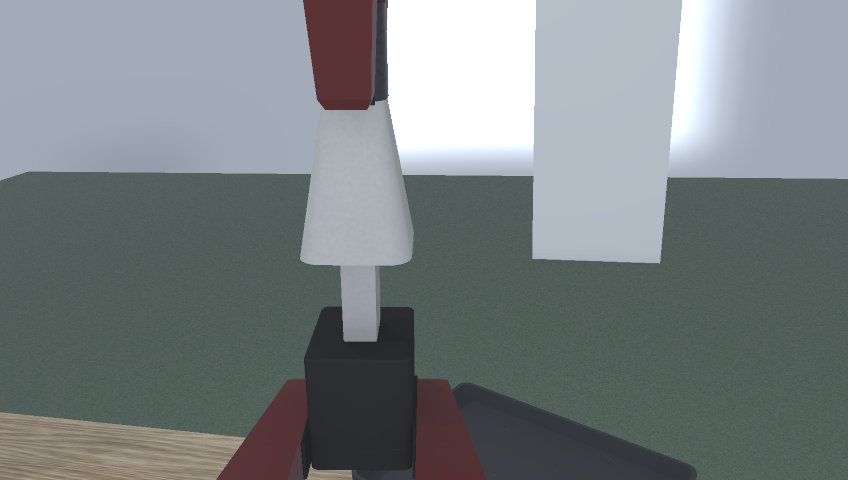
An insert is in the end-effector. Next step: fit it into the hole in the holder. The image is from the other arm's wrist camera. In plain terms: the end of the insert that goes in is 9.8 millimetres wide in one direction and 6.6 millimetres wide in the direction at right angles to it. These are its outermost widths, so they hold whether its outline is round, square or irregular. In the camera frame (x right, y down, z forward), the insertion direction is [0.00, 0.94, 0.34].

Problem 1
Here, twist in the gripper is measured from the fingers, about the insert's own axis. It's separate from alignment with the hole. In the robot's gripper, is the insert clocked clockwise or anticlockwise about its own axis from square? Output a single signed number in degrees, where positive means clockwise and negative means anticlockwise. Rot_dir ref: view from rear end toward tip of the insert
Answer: 0.0
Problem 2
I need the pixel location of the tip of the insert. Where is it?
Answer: [362, 330]
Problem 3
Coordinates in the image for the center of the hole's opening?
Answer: [362, 331]
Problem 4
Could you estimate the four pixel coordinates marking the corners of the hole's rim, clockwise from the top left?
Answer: [349, 319], [381, 319], [377, 343], [343, 343]
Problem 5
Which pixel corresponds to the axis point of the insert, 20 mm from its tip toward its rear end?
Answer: [359, 238]
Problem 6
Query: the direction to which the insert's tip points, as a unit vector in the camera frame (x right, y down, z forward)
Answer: [0.00, 0.94, 0.34]
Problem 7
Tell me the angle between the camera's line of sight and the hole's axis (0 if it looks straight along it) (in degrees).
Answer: 62.3
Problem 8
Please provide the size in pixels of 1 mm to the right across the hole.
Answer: 4.9
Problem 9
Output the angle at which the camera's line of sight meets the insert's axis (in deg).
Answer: 62.2
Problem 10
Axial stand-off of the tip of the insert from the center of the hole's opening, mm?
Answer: 0.2 mm
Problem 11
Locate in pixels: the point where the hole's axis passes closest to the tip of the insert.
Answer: [362, 330]
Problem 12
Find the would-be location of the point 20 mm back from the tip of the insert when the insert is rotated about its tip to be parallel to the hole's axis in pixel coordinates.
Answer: [359, 238]
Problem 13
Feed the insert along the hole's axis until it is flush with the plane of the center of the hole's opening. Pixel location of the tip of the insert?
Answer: [362, 331]
